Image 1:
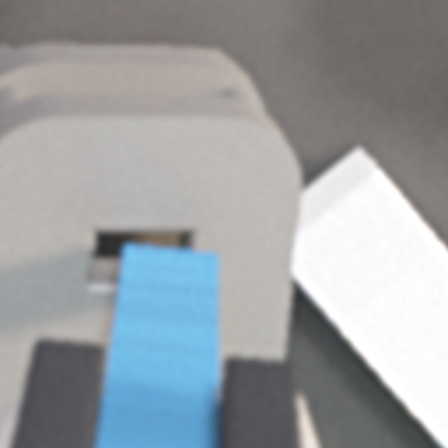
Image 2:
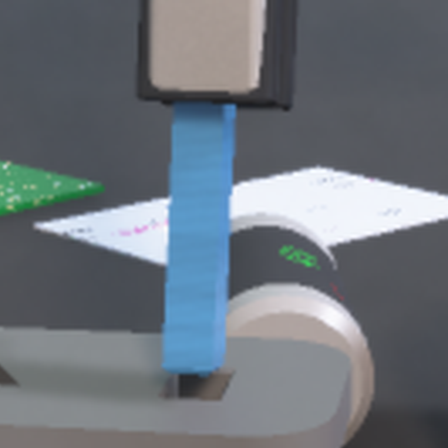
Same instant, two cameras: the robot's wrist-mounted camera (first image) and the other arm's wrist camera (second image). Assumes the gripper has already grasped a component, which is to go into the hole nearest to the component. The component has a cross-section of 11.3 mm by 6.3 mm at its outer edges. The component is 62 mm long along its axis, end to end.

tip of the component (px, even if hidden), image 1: [170, 270]
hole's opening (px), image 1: [142, 260]
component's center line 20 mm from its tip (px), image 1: [164, 361]
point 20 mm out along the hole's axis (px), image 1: [172, 353]
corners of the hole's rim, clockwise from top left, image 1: [95, 233], [192, 233], [187, 285], [91, 286]
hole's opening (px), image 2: [197, 383]
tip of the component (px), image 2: [193, 370]
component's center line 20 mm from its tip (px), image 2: [200, 213]
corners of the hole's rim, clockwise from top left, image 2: [178, 368], [231, 370], [217, 399], [161, 396]
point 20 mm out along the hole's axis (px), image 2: [195, 232]
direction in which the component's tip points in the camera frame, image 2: [-0.04, 1.00, 0.02]
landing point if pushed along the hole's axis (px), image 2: [193, 391]
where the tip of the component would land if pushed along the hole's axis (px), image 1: [166, 259]

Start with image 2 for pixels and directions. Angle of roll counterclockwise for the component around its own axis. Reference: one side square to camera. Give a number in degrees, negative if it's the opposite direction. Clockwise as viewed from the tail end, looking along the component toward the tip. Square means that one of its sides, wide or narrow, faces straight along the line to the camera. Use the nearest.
-8

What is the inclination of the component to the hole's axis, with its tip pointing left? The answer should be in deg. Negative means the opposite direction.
3

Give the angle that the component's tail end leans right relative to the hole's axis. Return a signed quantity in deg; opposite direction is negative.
3

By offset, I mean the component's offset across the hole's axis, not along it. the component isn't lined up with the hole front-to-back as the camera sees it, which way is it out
forward, toward the camera

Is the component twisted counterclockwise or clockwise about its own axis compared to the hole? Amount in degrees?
1° counterclockwise

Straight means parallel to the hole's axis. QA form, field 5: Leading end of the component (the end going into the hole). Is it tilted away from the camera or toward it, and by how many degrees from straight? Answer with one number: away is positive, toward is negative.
-13°

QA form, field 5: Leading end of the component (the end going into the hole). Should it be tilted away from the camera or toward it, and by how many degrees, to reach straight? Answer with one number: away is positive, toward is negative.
13°

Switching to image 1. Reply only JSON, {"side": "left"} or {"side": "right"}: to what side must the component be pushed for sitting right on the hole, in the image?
{"side": "left"}

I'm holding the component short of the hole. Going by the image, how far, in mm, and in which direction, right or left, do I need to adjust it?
3 mm, left

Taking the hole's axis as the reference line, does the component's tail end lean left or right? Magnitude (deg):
12° left

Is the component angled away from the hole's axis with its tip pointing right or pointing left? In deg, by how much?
12° right
